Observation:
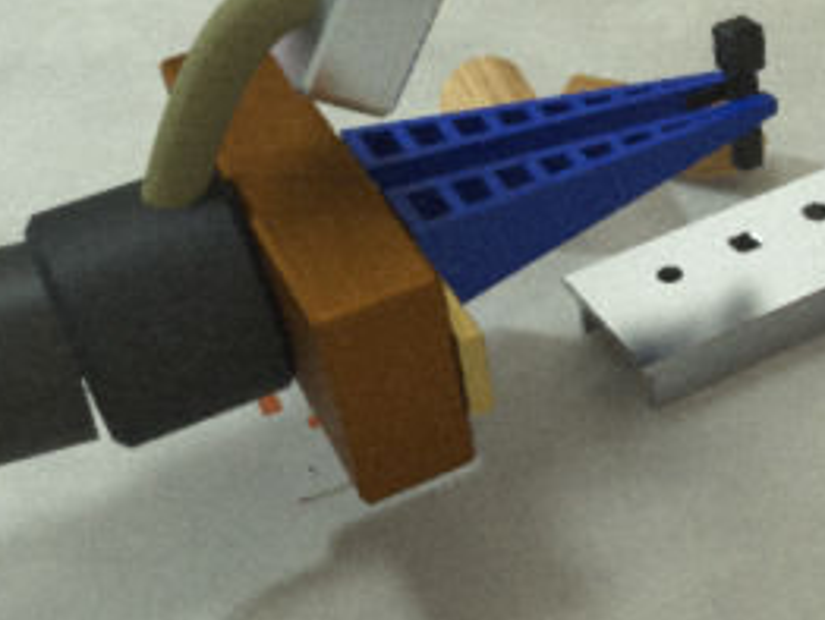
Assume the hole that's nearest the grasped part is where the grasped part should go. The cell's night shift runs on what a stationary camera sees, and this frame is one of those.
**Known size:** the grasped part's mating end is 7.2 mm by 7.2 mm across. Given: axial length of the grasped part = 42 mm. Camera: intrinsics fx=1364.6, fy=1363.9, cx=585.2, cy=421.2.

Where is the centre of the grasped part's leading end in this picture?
(747, 164)
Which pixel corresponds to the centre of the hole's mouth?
(745, 242)
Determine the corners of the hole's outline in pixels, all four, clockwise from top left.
(725, 240), (748, 230), (764, 244), (741, 254)
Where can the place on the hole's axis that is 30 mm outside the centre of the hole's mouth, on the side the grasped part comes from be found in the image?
(746, 157)
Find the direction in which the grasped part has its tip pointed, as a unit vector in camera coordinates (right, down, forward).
[0.14, 0.78, 0.61]
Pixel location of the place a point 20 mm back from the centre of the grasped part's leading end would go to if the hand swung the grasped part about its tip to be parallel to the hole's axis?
(748, 103)
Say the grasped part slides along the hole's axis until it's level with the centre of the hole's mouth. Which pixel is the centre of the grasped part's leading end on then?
(746, 232)
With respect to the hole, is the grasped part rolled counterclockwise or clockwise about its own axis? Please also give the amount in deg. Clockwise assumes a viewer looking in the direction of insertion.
Can't tell exactly from this view: probably between 25° clockwise and 24° counterclockwise. I'd look again from closer, or from another side.
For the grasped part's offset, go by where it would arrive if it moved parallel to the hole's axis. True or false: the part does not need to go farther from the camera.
True
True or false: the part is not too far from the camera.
False
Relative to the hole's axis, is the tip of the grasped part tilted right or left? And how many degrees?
5° right
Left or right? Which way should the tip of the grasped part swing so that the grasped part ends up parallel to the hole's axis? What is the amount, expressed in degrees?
5° left
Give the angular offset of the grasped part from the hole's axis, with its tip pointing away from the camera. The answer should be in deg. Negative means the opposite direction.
-7
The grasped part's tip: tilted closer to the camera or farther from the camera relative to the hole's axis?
Closer
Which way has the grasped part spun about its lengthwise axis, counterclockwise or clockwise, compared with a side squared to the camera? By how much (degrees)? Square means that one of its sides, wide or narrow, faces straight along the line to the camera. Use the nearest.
Hard to tell from this view: probably between 6° clockwise and 43° counterclockwise. A closer look or another angle would help.
